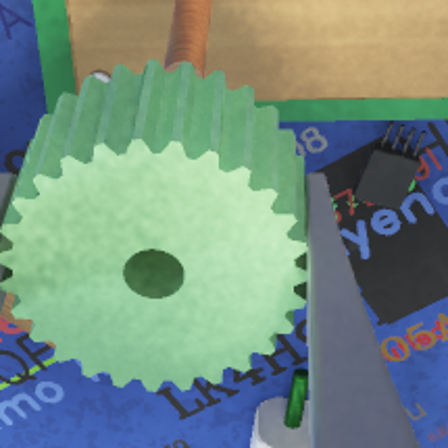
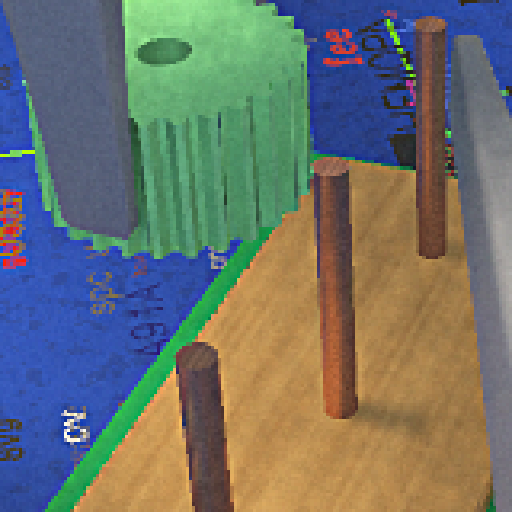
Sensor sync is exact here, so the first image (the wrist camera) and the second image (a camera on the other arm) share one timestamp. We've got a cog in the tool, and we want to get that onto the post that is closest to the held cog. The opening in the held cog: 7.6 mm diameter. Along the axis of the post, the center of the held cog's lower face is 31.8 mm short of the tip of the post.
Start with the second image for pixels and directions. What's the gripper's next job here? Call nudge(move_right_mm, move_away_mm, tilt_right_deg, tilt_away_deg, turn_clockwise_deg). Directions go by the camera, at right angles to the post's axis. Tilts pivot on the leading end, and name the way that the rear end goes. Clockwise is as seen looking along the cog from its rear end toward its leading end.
nudge(0.2, -0.1, 0, 0, 0)
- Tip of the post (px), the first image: [182, 80]
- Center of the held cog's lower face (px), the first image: [167, 185]
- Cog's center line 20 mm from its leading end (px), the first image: [154, 271]
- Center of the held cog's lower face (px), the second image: [176, 179]
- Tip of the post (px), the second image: [196, 355]
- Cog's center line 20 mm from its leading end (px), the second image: [164, 54]
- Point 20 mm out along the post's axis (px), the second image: [184, 248]
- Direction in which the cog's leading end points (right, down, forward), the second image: [0.05, 0.86, 0.51]
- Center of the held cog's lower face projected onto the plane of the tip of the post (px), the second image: [195, 355]
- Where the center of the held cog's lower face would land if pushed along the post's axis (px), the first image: [182, 79]
